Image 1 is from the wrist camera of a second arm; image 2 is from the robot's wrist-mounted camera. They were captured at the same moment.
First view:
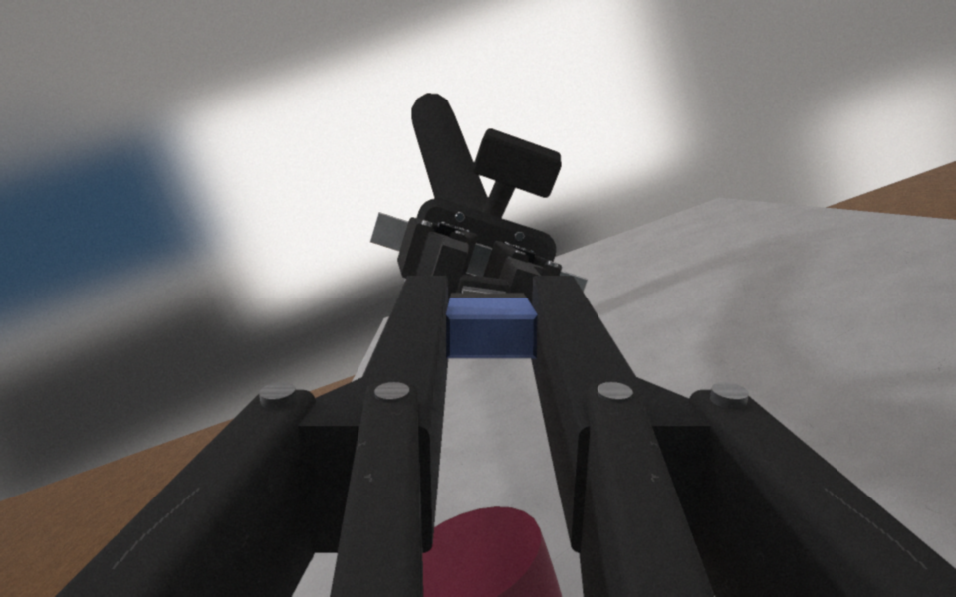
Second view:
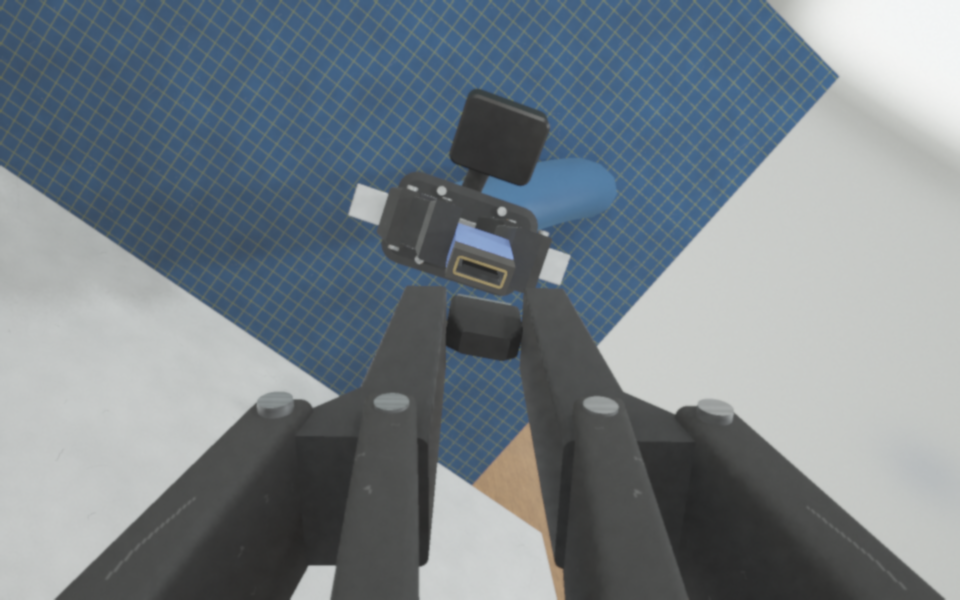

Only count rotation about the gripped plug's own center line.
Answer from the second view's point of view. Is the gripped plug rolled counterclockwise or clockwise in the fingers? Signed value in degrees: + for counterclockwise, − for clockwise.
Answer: -10
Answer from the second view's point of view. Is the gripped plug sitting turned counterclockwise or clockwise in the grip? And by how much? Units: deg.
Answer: clockwise, 10°
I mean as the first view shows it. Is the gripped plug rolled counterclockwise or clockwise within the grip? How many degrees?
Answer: counterclockwise, 10°
